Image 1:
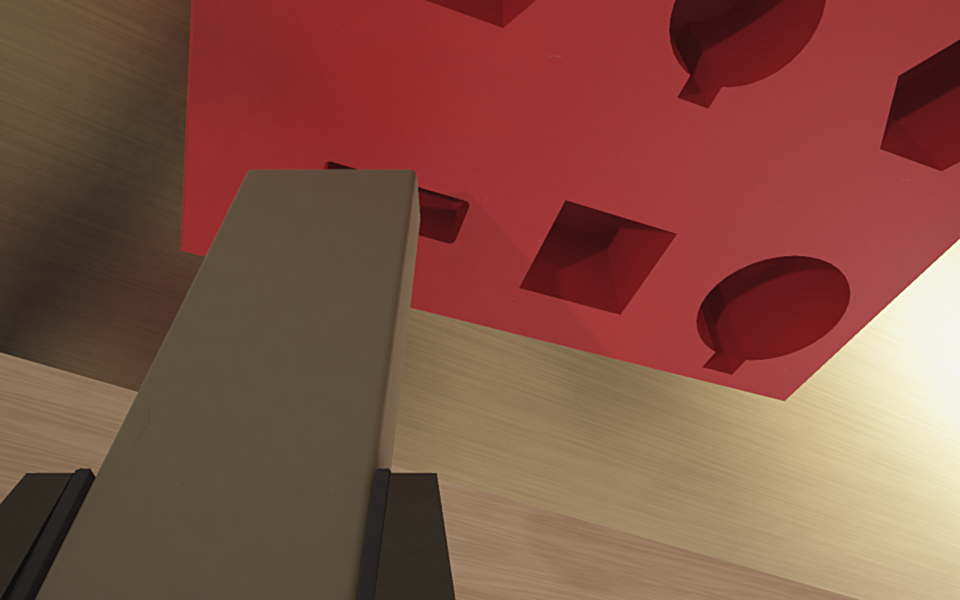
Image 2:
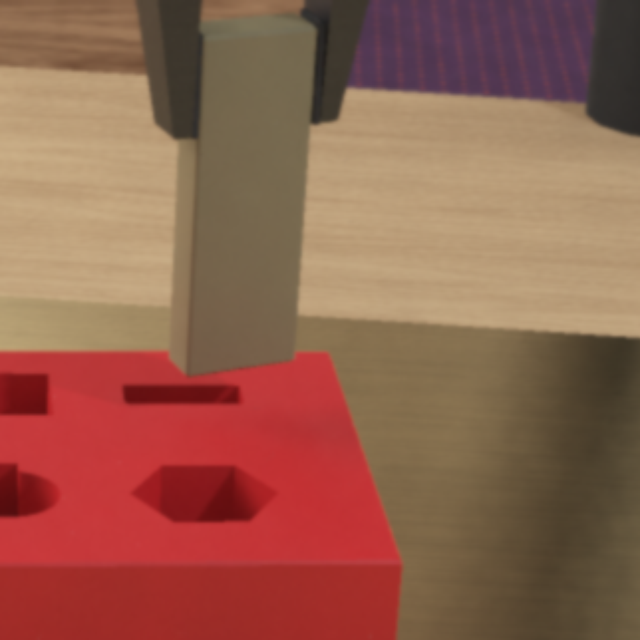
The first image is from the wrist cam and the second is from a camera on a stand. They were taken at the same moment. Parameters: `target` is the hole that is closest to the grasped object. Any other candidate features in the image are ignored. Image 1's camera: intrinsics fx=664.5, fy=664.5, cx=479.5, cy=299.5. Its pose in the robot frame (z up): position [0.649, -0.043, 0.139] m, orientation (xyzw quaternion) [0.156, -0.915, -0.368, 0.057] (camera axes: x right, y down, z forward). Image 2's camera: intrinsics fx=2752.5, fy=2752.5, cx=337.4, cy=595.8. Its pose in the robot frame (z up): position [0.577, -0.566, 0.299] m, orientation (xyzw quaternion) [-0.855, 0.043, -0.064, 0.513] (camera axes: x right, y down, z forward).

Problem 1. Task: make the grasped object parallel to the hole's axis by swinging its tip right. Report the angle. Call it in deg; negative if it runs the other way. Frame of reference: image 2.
0

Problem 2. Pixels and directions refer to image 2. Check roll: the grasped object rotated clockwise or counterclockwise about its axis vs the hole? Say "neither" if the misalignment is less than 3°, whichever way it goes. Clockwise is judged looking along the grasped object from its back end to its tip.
Counterclockwise

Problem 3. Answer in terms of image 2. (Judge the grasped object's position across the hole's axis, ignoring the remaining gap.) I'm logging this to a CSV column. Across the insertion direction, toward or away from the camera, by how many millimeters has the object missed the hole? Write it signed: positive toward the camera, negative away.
6.0

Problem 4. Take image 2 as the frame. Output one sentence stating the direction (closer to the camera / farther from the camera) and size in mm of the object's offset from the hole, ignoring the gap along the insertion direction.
The object is 6.0 mm closer to the camera.

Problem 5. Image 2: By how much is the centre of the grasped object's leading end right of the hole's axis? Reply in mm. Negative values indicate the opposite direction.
11.2

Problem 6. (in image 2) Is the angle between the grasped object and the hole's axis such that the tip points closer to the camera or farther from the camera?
Farther

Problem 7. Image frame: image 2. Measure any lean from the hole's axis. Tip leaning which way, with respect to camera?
Away from the camera.

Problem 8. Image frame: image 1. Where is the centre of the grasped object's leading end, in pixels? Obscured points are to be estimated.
[336, 194]

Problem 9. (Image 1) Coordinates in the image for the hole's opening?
[392, 204]

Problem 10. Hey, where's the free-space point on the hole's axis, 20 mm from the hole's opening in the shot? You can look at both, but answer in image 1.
[380, 272]

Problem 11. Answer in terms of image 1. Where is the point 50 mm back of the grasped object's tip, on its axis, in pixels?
[267, 431]

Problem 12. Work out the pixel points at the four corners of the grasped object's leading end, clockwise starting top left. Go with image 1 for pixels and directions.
[253, 171], [411, 171], [415, 217], [265, 217]

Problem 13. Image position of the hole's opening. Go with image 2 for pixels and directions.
[182, 394]

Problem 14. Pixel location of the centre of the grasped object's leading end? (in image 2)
[231, 361]

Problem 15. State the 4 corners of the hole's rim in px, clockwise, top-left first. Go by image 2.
[121, 384], [239, 385], [244, 404], [124, 404]

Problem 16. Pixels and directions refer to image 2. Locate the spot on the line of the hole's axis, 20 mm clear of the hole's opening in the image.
[185, 316]

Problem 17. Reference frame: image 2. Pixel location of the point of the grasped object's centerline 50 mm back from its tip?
[242, 160]

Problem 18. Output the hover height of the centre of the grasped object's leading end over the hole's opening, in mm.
11.7 mm

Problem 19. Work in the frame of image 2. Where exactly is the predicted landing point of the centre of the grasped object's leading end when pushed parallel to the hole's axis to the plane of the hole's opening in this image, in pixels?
[229, 407]

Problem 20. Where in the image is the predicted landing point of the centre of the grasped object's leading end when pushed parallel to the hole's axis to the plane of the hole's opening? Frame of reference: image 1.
[347, 158]

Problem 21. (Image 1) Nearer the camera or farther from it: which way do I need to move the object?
Farther from it.

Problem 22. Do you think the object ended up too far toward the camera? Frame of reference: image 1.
Yes

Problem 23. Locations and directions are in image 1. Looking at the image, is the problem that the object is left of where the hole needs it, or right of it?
It's left of it.

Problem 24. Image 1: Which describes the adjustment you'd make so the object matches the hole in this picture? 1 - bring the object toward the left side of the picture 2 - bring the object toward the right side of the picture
2
